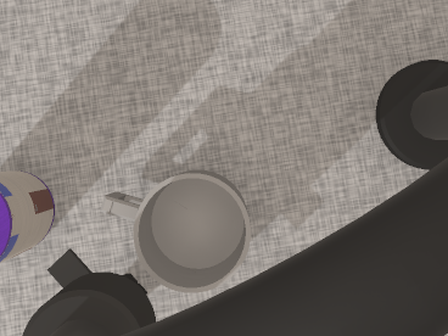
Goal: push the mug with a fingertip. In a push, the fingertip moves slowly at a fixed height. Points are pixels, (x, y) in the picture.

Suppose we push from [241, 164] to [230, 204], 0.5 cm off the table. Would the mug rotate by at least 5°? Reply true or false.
true
